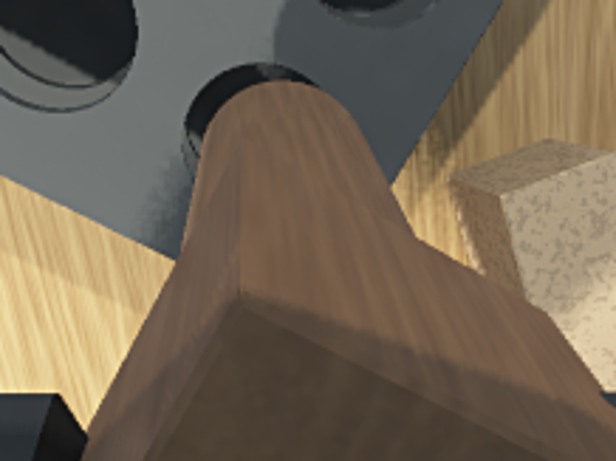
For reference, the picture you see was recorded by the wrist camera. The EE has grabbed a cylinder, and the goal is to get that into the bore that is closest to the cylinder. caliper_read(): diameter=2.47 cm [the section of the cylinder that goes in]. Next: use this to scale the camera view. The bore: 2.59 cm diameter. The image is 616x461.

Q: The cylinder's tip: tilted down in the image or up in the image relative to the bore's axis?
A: down
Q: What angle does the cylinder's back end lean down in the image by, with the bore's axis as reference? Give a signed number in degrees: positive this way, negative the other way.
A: -2
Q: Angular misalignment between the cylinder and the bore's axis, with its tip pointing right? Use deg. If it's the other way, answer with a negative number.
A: +2
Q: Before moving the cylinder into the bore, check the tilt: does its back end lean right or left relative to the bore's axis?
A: left
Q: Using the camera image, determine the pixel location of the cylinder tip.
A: (286, 168)
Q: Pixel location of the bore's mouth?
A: (264, 146)
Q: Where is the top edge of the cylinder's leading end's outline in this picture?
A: (279, 80)
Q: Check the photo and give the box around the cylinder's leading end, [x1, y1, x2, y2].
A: [200, 81, 368, 248]
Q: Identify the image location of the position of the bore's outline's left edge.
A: (182, 151)
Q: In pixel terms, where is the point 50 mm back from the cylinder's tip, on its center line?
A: (303, 284)
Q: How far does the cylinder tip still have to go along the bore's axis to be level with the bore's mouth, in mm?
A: Unclear from nearly end-on: probably 6 to 23 mm. A side view would settle it.
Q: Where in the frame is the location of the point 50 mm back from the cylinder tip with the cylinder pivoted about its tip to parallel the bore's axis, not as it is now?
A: (321, 298)
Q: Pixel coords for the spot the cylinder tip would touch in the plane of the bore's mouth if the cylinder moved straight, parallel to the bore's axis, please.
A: (279, 143)
